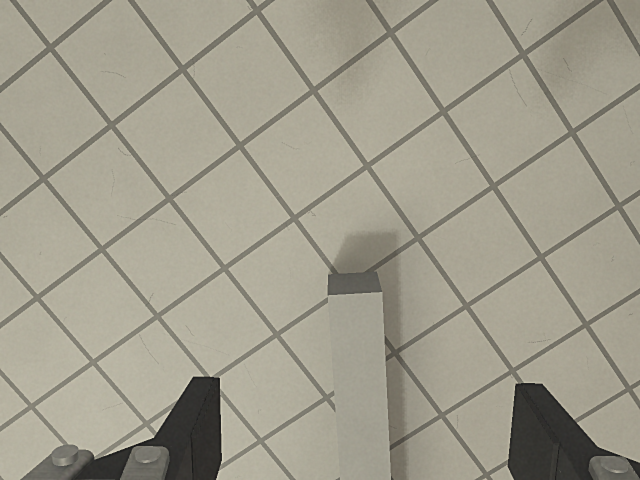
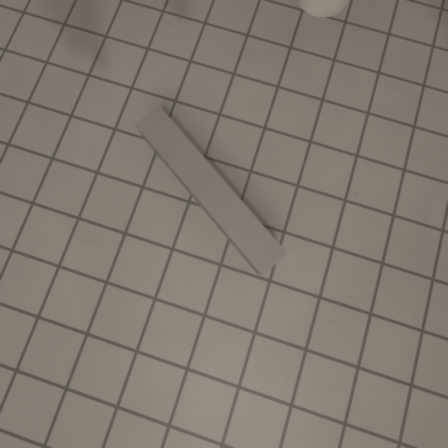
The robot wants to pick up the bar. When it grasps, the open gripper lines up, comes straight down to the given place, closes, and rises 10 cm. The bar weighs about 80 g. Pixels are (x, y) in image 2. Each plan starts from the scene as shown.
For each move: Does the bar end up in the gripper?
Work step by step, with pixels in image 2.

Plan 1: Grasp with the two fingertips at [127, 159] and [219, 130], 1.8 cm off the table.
Way in: clear.
The fingers overlap it by 1.1 cm from their tips.
Width at the pads: 3.1 cm
Once gripped, the pads press on it head-on.
Weight: about 80 g
Center of mass: [209, 192], 4.5 cm horizontally from the middle of where it's gripped
The pads can hold that.
Answer: Yes

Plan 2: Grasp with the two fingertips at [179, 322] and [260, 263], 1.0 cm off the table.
Way in: a finger hits the bar at [269, 269].
Answer: No

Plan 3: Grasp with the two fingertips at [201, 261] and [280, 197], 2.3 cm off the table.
Way in: clear.
The fingers overlap it by 0.7 cm from their tips.
Width at the pads: 2.1 cm
Once gripped, the pads press on it head-on.
Weight: about 80 g
Center of mass: [209, 192], 3.6 cm horizontally from the middle of where it's gripped
The pads can hold that.
Answer: Yes

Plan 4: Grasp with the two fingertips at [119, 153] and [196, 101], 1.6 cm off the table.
Way in: clear.
The fingers overlap it by 1.3 cm from their tips.
Width at the pads: 2.1 cm
Once gripped, the pads press on it head-on.
Weight: about 80 g
Center of mass: [209, 192], 6.3 cm horizontally from the middle of where it's gripped
The pads can hold that.
Answer: Yes

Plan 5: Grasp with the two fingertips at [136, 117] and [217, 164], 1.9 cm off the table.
Way in: a finger hits the bar at [209, 172].
Answer: No

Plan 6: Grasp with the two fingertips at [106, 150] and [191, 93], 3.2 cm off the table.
Way in: clear.
Between the pads: nothing. They close 0.3 cm short of it.
Answer: No
